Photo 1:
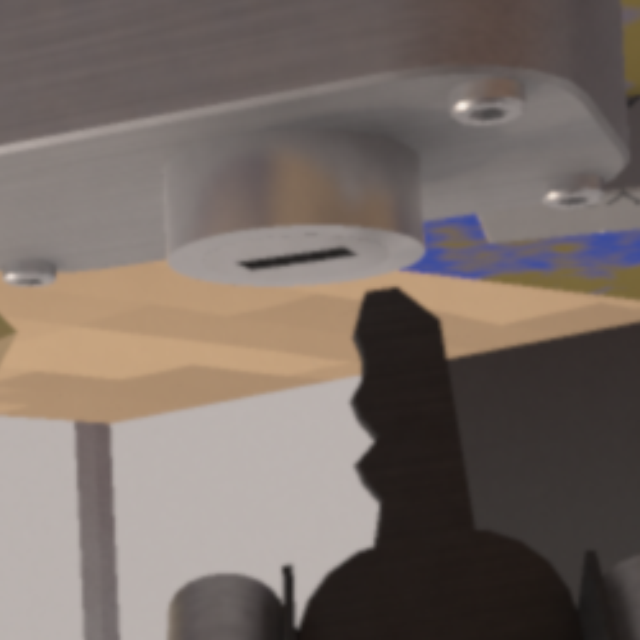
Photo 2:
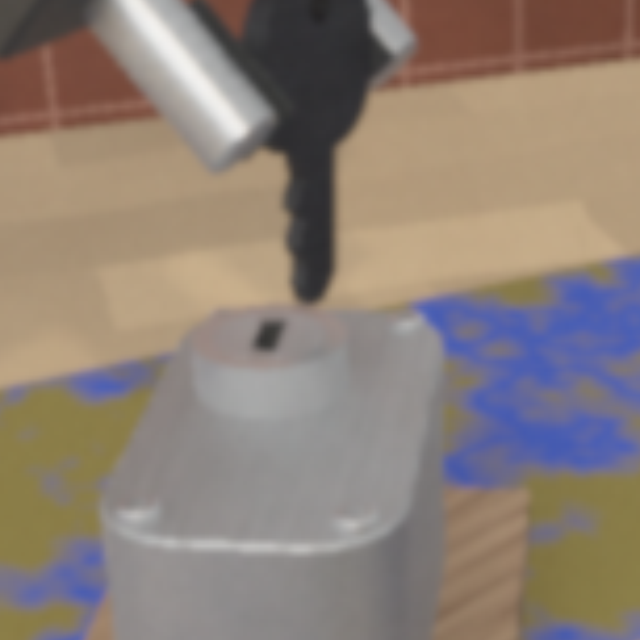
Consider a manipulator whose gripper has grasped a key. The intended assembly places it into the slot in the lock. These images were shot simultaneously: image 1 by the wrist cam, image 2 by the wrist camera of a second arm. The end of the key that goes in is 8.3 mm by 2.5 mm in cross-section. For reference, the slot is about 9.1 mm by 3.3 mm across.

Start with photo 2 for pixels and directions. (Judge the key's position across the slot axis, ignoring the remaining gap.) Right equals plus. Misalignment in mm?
5 mm
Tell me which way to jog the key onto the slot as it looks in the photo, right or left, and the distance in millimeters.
Left, 5 millimeters
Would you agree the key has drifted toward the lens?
No
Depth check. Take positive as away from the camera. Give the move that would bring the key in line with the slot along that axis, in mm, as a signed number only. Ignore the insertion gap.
-4
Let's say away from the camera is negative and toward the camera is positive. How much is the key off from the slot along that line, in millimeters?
-4 mm
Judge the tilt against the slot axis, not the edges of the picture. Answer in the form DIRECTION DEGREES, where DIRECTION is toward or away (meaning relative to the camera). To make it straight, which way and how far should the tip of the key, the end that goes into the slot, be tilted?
away 6.0
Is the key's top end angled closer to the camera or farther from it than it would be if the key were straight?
It's angled farther from the camera.
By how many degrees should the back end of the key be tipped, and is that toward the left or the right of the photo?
2.6°, toward the left.
